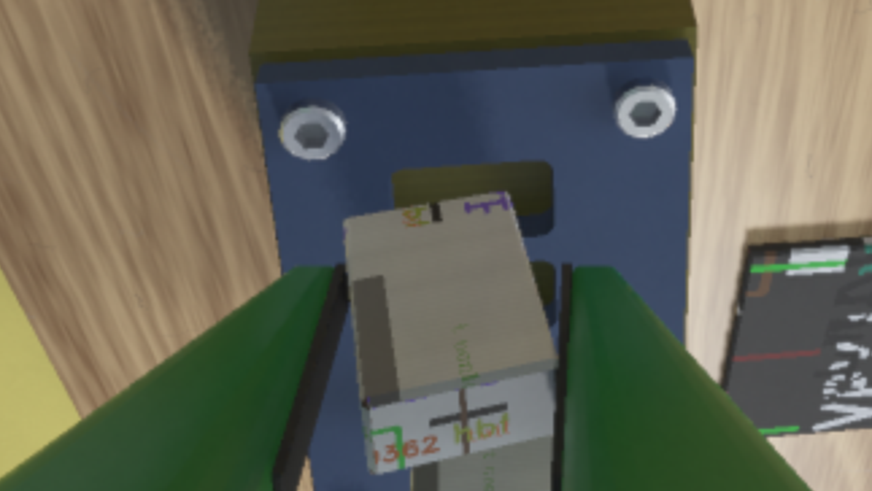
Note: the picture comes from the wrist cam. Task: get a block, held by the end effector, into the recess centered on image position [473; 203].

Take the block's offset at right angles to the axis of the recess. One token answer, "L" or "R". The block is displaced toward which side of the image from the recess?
L
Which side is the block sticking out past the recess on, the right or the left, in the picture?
left
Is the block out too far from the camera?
No
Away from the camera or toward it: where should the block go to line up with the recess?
Away from it
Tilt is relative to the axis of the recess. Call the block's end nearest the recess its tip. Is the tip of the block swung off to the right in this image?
No.
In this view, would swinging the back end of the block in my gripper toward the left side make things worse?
No
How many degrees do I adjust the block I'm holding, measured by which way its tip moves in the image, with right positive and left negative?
9°
